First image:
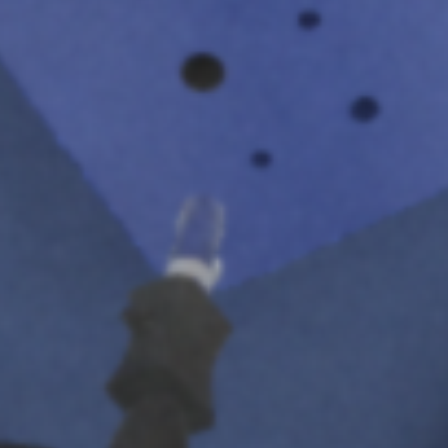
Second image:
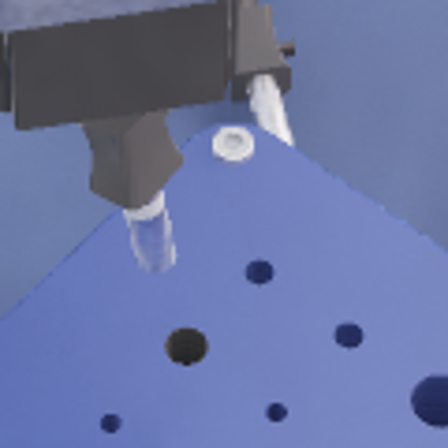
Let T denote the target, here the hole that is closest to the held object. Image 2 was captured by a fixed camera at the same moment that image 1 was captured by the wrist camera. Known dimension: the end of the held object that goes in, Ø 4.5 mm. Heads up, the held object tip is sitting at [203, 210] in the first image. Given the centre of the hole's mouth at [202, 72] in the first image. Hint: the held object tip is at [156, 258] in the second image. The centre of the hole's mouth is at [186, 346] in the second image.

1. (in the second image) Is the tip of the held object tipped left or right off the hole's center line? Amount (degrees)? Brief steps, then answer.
Tip at [156, 258]
20 mm back along its center line: [129, 140]
If it were straight, that would be at [155, 153]
The difference has a component of 25.9 px left
At about 9.75 px/mm, that's 25.9 / 9.75 = 2.7 mm
Its tail end leans asin(2.7 / 20) = 8° that way, so its tip points right
Answer: right, 8 degrees

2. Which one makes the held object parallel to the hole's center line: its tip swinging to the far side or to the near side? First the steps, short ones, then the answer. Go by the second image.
Tip at [156, 258]
20 mm back along its center line: [129, 140]
If it were straight, that would be at [155, 153]
The difference has a component of 15.1 px to the far side
At about 7.94 px/mm, that's 15.1 / 7.94 = 1.9 mm
Its tail end leans asin(1.9 / 20) = 5° that way, so its tip points to the near side
Answer: far side

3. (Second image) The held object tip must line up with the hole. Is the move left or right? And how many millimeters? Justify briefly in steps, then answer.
Tip at [156, 258], hole at [186, 346]
Gap along the axis ≈ 21.6 mm
Pushed straight in, it lands at [158, 356]
Its miss has a component of 28.4 px left
Scale that way ≈ 8.46 px/mm
Offset = 28.4 / 8.46 = 3.4 mm
Answer: right, 3.4 mm

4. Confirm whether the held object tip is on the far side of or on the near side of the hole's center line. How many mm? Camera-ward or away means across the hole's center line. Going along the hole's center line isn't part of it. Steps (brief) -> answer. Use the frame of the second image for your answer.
The second image: tip at [156, 258], hole at [186, 346]
The first image: tip at [203, 210], hole at [202, 72]
Let g be the gap along the axis, d the offset away from the second image's camera, and s the offset to the right in the second image
s ≈ -3.4 mm
In the second image it looks 9.6 mm out along the axis: 0.5 g + 0.86 d + 0.01 s = 9.6
In the first image it looks 14.0 mm out along the axis: 0.5 g - 0.27 d - 0.82 s = 14.0
Solving: g = 21.7 mm, d = -1.4 mm
Answer: near side, 1.4 mm

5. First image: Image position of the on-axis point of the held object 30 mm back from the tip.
[153, 434]

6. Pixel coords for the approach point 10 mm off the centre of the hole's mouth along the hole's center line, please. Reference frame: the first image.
[201, 119]

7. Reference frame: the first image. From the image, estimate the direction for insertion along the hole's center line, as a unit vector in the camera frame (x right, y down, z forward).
[0.02, -0.41, 0.91]

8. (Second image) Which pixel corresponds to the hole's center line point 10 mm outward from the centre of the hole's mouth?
[186, 302]

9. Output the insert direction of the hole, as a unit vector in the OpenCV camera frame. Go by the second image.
[0.04, 0.55, 0.83]

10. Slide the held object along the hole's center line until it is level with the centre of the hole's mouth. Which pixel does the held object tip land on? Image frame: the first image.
[205, 100]
